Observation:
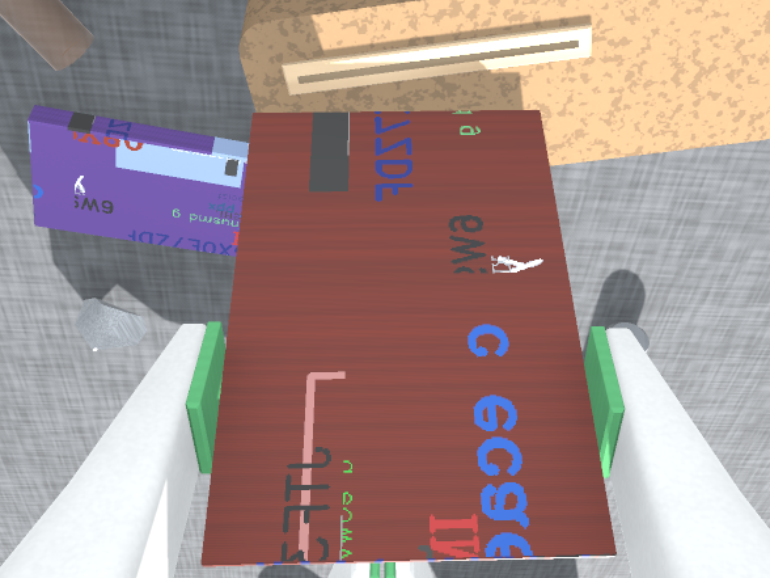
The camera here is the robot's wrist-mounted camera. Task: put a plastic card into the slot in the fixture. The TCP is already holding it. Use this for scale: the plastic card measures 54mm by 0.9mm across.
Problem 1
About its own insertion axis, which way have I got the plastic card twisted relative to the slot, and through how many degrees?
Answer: Clockwise, through 8 degrees.
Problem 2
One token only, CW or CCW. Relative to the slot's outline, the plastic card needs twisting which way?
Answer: CCW
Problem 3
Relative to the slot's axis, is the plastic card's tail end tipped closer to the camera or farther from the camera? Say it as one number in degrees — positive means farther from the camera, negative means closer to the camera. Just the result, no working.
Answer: +7
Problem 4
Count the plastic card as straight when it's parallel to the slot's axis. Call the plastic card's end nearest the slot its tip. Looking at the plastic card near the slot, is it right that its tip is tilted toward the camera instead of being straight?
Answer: Yes
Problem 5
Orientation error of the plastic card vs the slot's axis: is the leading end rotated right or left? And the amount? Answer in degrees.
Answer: right, 1°
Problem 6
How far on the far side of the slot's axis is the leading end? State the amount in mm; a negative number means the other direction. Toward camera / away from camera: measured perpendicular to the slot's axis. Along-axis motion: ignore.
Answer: +3.4
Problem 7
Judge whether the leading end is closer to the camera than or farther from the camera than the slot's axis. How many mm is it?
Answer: farther, 3.4 mm
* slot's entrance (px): (437, 62)
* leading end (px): (396, 112)
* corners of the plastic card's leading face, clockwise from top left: (260, 112), (532, 109), (531, 112), (260, 115)
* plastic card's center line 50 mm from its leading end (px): (403, 332)
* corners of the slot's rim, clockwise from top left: (300, 76), (575, 40), (575, 48), (302, 83)
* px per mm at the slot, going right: 5.2
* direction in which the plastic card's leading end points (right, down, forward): [-0.03, -0.80, 0.60]
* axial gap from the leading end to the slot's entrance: 10.8 mm
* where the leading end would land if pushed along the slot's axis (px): (395, 80)
